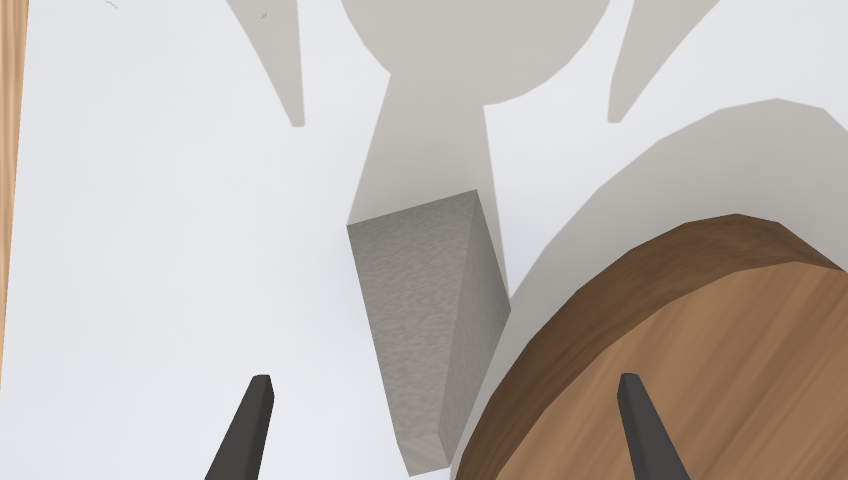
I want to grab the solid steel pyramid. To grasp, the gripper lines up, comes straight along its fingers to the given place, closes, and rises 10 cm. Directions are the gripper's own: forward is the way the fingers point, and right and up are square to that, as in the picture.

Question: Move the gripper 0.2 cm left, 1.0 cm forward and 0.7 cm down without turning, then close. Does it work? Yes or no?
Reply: Yes
